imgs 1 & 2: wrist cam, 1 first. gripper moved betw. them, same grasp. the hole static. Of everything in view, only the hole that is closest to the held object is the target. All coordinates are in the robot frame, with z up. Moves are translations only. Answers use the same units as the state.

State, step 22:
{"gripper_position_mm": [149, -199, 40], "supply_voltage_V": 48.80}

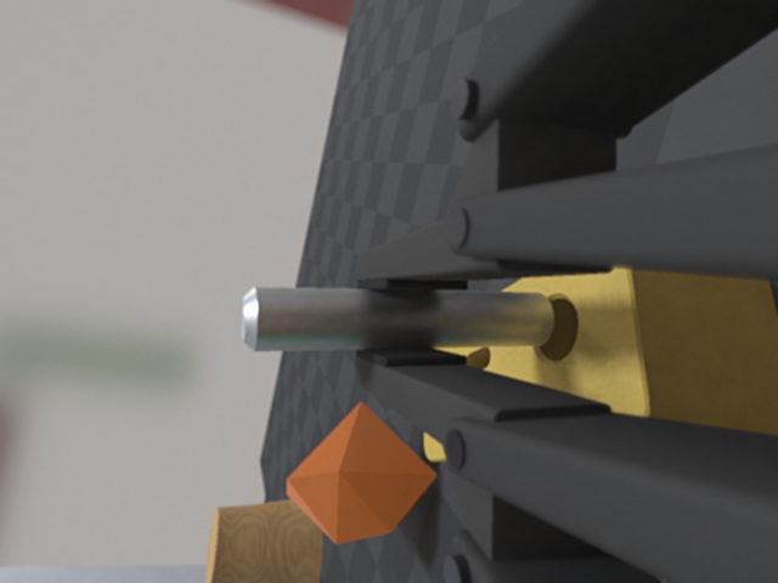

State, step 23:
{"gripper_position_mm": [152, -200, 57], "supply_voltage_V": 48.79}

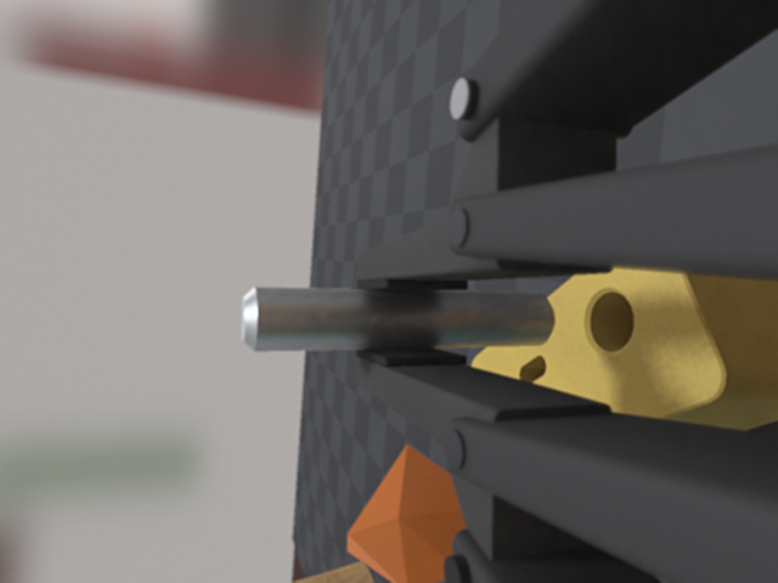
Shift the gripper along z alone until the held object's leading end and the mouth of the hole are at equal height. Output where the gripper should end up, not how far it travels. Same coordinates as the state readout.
[152, -200, 40]
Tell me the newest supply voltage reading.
48.79 V
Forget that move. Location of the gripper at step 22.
[149, -199, 40]
